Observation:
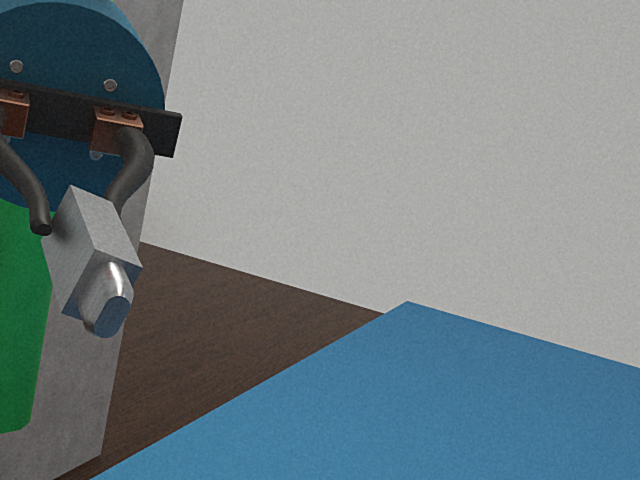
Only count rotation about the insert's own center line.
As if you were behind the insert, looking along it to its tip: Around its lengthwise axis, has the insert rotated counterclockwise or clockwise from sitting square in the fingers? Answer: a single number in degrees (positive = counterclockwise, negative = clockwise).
16
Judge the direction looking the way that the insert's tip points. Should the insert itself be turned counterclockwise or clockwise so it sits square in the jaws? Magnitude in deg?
16° clockwise
